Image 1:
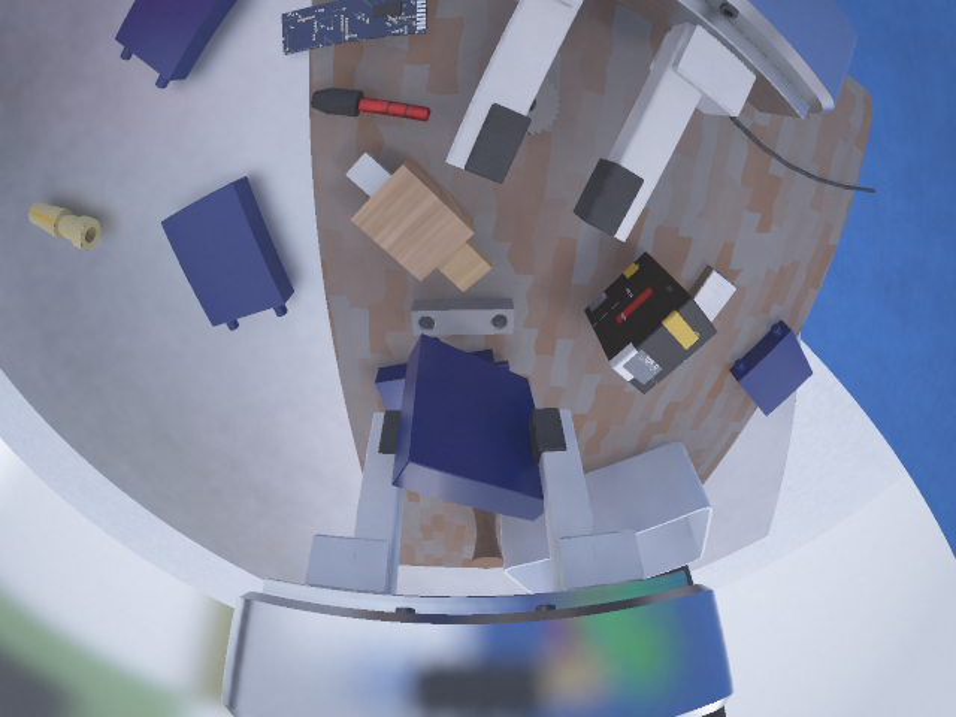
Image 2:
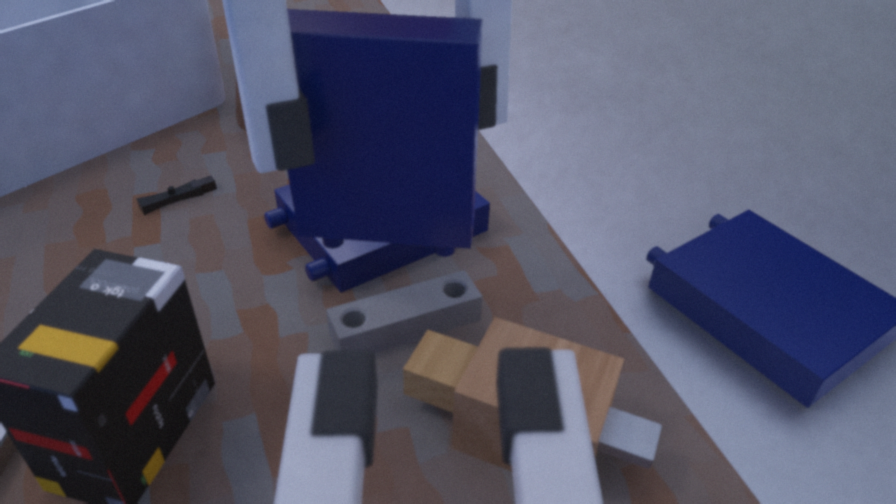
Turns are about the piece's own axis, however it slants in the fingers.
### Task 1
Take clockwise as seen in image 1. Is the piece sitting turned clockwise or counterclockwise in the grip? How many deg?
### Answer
30° clockwise
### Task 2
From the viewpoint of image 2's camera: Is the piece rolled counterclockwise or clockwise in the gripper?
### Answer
clockwise
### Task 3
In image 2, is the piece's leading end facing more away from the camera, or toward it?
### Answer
away
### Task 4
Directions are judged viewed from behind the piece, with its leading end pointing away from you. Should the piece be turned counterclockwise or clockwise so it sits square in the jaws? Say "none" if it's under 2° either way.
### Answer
counterclockwise
